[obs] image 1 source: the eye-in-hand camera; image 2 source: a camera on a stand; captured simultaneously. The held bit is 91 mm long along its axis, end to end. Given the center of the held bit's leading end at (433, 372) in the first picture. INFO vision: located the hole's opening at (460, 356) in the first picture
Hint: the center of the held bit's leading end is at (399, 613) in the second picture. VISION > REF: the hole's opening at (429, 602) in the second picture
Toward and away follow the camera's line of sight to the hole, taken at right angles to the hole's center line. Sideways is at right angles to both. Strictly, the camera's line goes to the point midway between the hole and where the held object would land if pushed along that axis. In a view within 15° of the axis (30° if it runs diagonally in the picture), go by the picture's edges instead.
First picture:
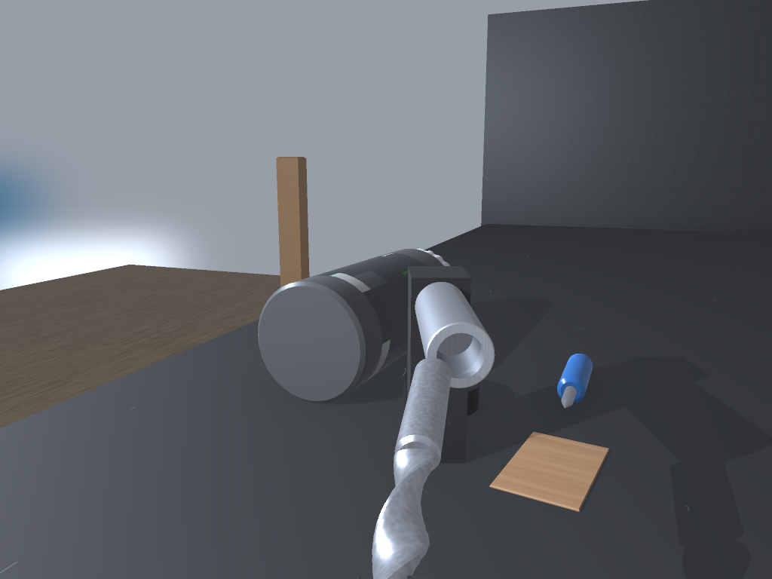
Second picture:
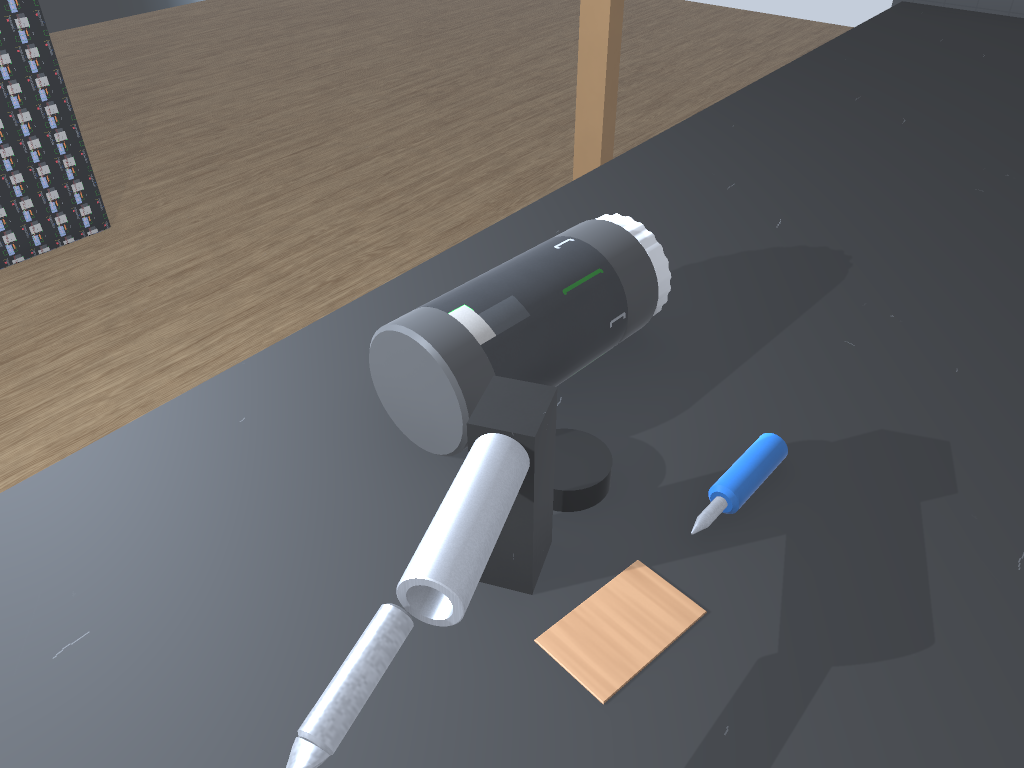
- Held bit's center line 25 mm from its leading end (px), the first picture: (424, 419)
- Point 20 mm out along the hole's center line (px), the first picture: (469, 379)
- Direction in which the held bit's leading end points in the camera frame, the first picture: [0.17, -0.36, 0.92]
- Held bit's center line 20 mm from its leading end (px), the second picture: (359, 674)
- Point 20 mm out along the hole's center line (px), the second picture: (400, 662)
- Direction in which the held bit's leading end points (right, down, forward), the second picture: [0.45, -0.66, 0.60]
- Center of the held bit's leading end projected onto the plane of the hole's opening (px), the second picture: (403, 604)
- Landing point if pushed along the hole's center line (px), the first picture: (432, 369)
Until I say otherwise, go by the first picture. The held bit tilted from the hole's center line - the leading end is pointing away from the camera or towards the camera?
Towards
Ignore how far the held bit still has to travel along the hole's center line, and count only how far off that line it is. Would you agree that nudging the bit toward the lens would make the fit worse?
No
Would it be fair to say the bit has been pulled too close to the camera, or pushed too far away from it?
pushed
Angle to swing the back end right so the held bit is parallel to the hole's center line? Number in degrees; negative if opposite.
+12
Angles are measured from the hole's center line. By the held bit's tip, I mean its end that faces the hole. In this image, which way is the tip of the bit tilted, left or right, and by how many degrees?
Right, 12 degrees
